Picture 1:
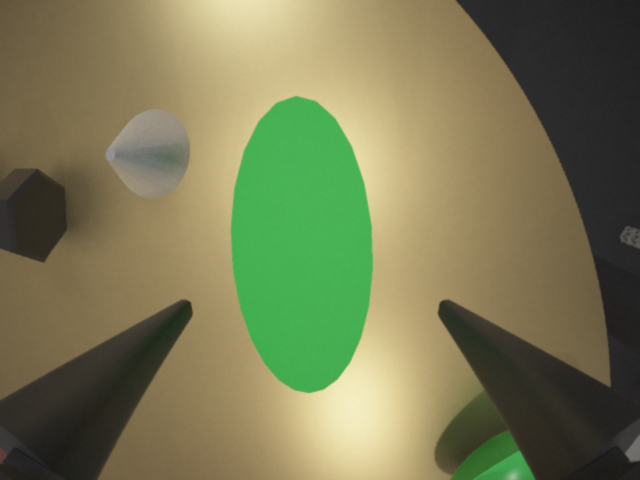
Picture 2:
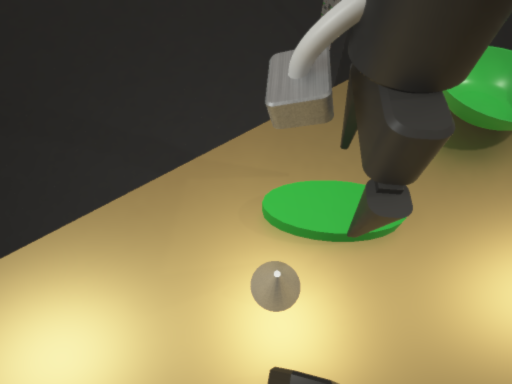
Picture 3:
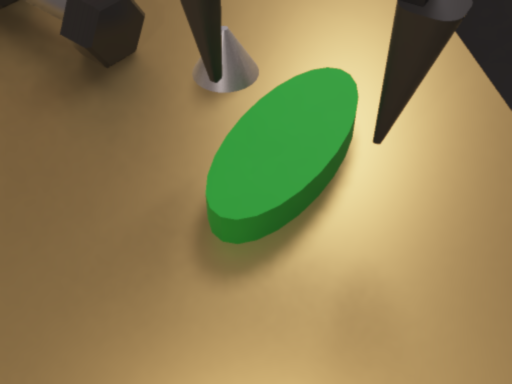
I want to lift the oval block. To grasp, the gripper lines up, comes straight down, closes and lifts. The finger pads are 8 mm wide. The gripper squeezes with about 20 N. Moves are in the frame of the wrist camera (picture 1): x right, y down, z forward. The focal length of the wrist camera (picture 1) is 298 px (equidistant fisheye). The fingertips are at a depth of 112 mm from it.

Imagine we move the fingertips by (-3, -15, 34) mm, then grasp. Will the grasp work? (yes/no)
yes
